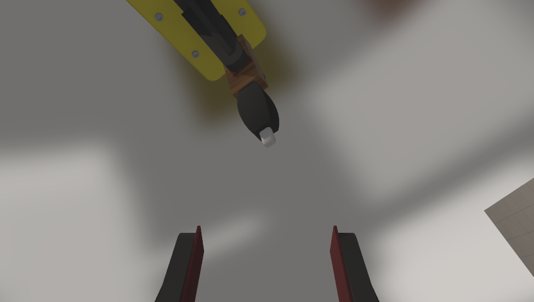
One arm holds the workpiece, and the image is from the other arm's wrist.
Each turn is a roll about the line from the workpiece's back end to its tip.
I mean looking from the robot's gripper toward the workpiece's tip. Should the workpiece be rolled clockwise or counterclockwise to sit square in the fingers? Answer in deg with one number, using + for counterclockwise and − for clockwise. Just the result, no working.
0.2
